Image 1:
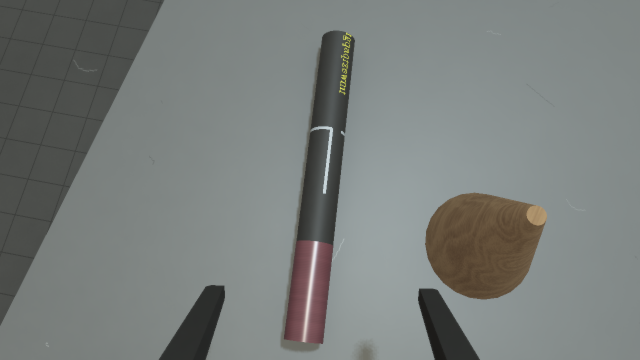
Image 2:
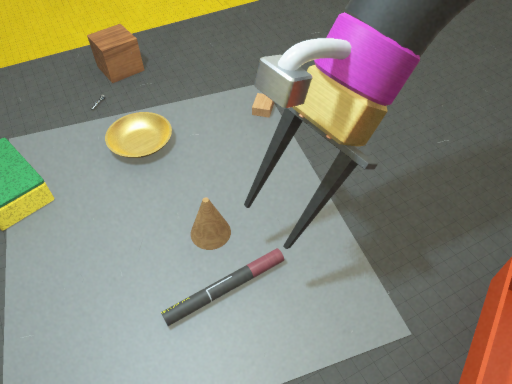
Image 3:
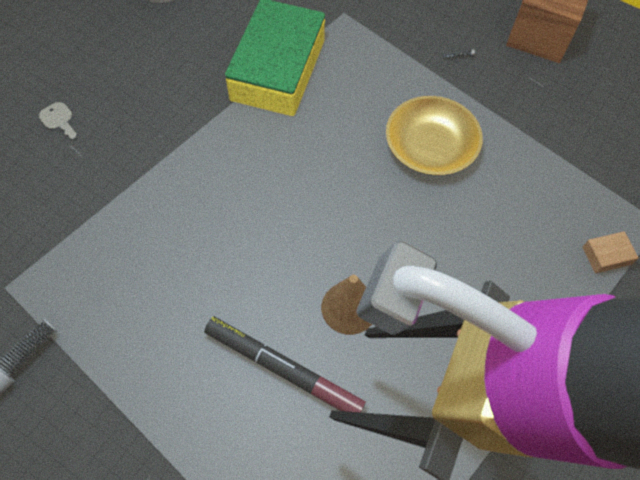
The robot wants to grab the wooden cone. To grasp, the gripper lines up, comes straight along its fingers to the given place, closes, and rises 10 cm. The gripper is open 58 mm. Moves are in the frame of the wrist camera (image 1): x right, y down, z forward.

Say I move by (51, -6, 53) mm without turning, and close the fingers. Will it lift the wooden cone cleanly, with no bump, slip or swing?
No
